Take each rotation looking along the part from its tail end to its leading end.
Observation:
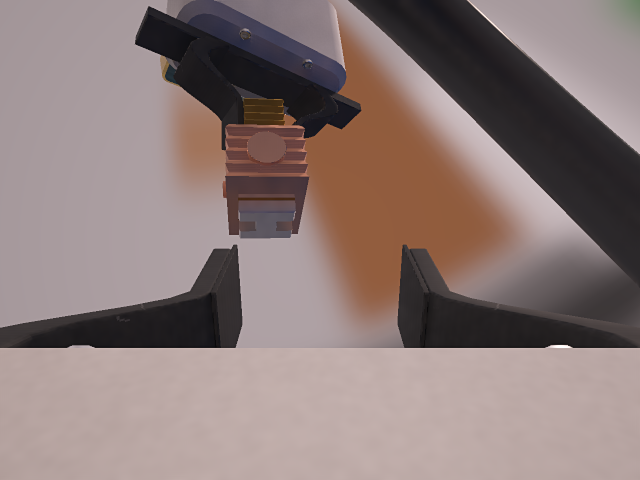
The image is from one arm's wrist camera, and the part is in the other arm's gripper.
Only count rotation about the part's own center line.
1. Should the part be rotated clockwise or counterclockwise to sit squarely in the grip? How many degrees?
27 deg counterclockwise
